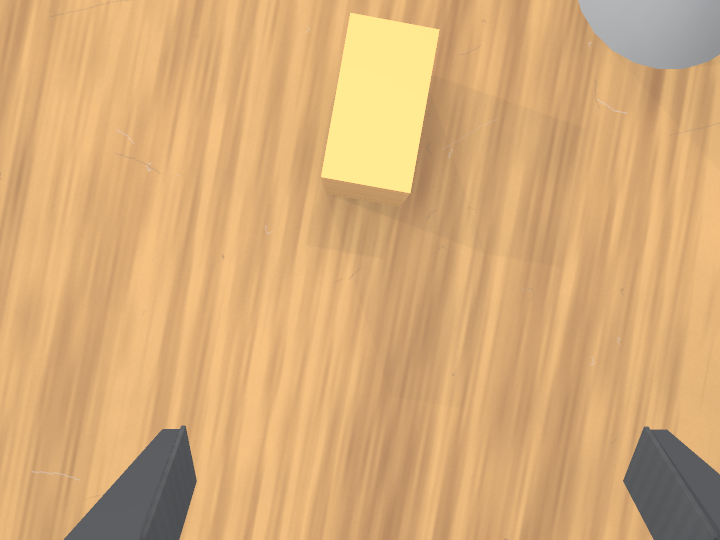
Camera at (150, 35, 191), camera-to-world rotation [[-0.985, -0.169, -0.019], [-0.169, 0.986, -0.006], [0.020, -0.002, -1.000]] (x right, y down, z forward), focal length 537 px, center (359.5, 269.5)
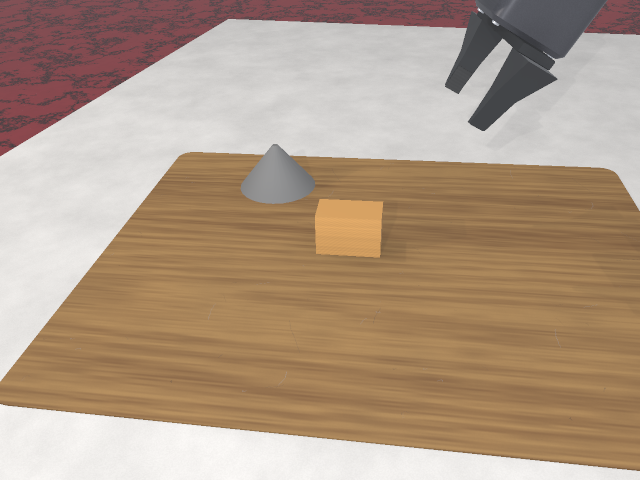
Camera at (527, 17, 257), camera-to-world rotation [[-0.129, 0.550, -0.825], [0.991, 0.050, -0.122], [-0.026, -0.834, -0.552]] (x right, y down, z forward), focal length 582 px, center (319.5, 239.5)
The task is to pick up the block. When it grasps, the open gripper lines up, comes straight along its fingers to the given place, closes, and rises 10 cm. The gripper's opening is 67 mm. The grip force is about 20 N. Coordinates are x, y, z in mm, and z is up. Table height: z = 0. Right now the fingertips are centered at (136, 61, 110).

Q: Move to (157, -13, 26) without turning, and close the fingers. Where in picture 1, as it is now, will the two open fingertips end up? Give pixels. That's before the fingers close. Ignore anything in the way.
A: (244, 110) and (462, 113)

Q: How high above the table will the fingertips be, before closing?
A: 26 mm

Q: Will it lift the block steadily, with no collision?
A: Yes.
